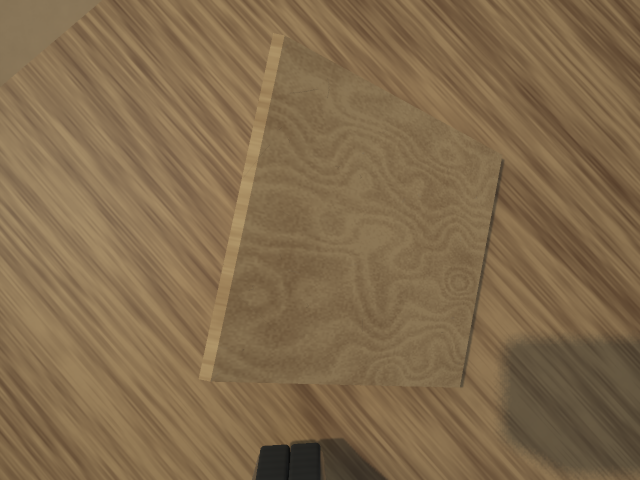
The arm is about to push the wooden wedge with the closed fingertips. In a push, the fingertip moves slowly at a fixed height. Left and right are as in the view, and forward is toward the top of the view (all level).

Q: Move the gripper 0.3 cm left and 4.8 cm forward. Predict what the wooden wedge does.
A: It slides, and turns clockwise by about 20° (seen from above).
